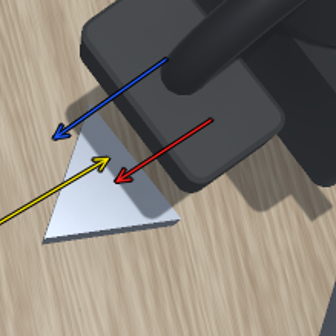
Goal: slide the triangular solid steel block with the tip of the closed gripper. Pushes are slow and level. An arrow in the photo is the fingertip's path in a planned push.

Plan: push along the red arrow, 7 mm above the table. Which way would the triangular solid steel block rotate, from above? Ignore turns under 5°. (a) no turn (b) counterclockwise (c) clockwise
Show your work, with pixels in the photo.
The push goes from (211, 120) to (117, 181).
In the photo, it goes mostly left.
The center of mass is at (102, 190).
The push's line passes through the center of mass.
Pushing left, through the center of mass, slides it with almost no turn.
Answer: a
